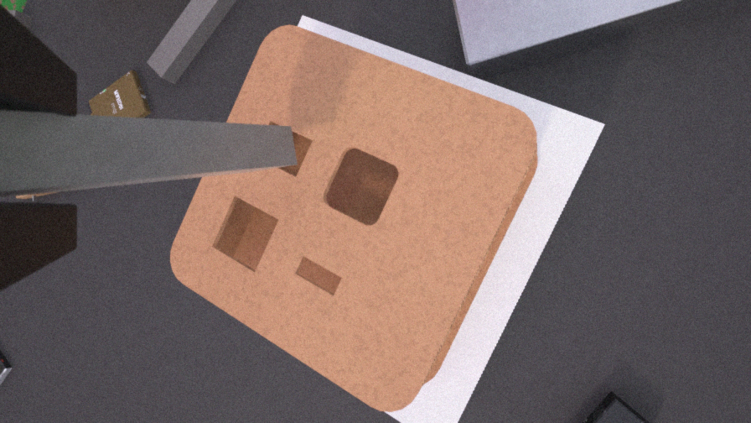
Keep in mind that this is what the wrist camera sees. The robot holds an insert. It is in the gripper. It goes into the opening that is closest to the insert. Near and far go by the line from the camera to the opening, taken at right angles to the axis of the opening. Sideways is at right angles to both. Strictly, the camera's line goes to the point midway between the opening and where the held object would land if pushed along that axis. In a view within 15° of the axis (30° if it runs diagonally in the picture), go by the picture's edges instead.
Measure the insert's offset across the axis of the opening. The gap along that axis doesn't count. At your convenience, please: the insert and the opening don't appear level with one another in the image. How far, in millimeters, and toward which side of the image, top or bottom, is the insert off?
Toward the bottom, 1.3 mm
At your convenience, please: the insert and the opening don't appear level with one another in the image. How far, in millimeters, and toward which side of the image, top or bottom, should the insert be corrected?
Toward the top, 1.3 mm
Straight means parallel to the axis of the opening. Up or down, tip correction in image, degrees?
Down 12°
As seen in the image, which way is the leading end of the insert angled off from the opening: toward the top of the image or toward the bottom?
top
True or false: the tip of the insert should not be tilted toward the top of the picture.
True
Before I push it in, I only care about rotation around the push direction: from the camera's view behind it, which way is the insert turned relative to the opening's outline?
Counterclockwise
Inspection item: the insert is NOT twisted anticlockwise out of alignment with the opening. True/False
False
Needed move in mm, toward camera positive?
-5.0 mm
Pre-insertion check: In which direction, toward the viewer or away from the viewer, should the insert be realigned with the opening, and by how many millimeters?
Away from the viewer, 5.0 mm
